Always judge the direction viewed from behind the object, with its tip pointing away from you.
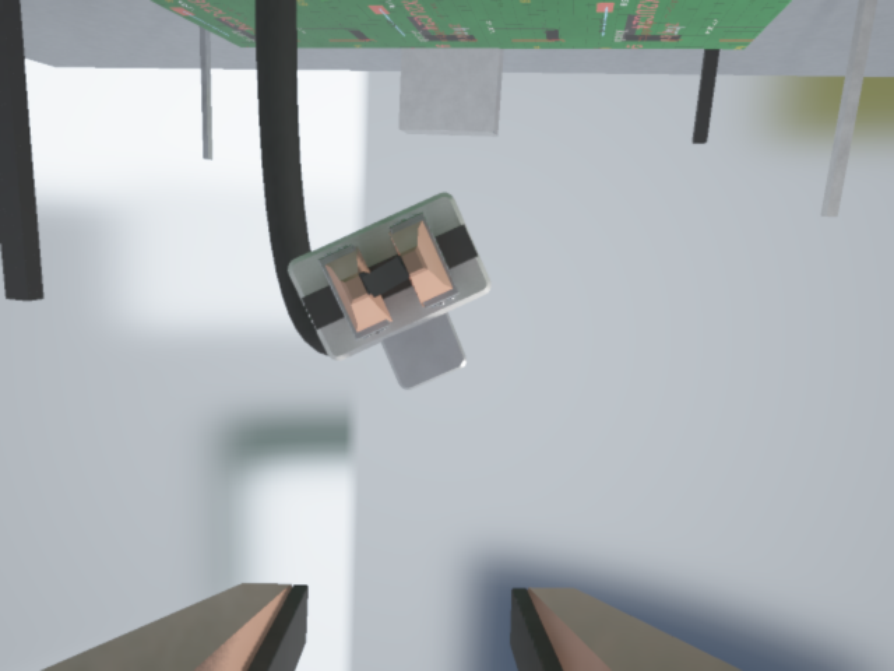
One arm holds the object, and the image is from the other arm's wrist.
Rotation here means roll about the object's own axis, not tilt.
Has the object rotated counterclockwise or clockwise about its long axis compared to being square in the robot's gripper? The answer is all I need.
clockwise
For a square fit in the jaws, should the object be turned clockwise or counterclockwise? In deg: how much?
counterclockwise, 5.5°
